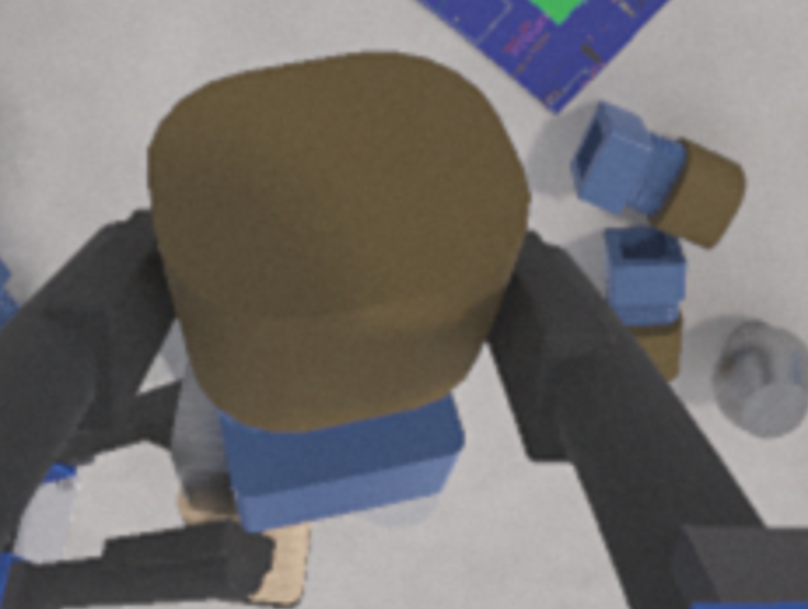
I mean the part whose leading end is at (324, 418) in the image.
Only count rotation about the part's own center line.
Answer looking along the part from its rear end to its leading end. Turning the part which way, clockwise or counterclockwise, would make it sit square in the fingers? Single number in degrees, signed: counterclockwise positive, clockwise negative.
-16
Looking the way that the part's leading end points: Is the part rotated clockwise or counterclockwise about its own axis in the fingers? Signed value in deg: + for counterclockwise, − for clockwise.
+16
